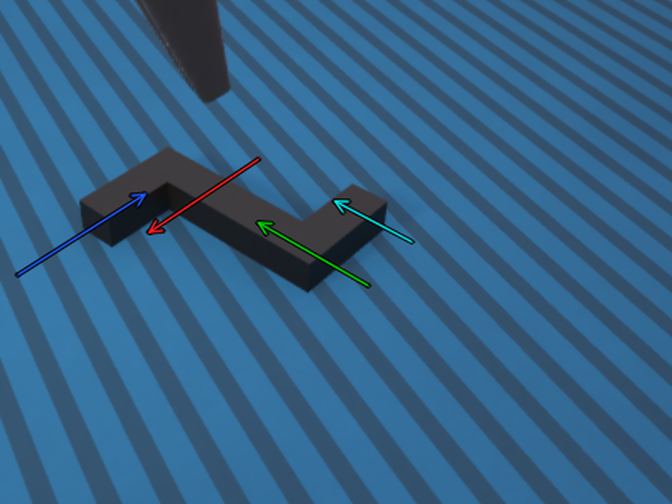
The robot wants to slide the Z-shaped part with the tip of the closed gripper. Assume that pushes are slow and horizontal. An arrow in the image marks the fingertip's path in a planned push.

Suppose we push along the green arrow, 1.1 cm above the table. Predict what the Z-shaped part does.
It slides along with almost no turn.

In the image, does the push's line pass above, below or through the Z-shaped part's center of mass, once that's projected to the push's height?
Through it

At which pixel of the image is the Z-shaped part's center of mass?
(233, 215)

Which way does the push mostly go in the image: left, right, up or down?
left

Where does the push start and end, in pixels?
From (368, 285) to (258, 222)
